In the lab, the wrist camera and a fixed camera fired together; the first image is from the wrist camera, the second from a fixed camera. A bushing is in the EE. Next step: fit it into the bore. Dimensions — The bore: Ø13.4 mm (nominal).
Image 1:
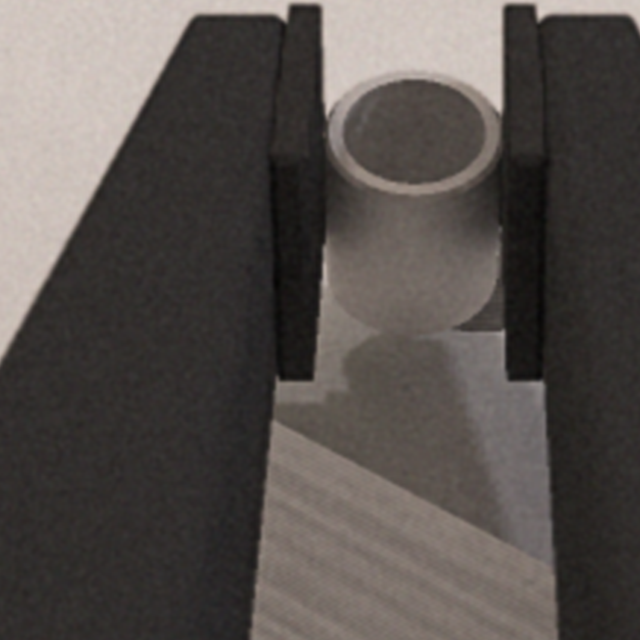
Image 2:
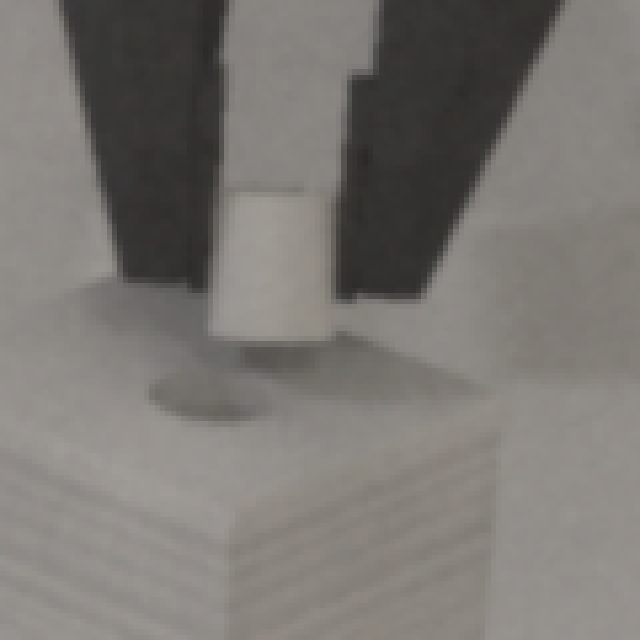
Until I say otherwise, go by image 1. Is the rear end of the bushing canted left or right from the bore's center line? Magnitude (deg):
Right, 1 deg
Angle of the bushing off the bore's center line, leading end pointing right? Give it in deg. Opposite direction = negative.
-1
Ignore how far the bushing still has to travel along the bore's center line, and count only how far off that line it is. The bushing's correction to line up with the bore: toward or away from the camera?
Away
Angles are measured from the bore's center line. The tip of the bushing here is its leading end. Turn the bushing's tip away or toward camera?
toward
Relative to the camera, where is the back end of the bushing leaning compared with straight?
Toward the camera
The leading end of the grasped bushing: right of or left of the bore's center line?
Left
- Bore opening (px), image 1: (479, 279)
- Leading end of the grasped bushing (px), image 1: (411, 267)
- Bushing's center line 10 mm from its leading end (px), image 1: (413, 173)
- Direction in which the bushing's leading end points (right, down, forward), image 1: [-0.02, 0.73, 0.68]
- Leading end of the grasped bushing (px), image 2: (270, 334)
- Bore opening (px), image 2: (216, 395)
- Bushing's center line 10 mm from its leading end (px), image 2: (274, 234)
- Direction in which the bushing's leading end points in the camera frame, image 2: [-0.05, 0.98, 0.19]
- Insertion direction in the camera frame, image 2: [-0.07, 0.89, 0.45]
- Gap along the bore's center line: 4.7 mm
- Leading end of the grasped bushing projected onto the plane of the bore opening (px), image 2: (268, 377)
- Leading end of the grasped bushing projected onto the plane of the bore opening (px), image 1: (412, 321)
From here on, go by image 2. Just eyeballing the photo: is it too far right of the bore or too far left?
It's too far right.
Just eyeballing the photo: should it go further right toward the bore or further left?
It should go further left.
